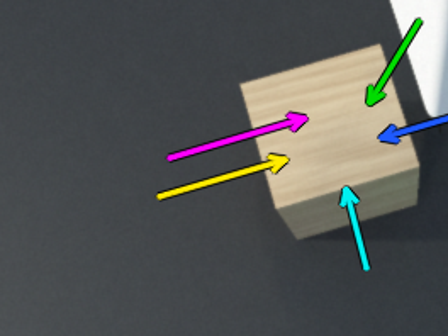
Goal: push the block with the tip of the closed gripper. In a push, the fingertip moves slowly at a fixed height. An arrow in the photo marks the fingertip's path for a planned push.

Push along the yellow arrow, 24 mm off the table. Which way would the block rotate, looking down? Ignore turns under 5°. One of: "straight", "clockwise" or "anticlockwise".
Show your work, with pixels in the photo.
The push goes from [159, 196] to [285, 159].
In the photo, it goes mostly right.
The center of mass is at [335, 149]. Projected to the push's height, it's at [334, 143].
The push's line passes through the center of mass.
Pushing right, through the center of mass, slides it with almost no turn.
Answer: straight
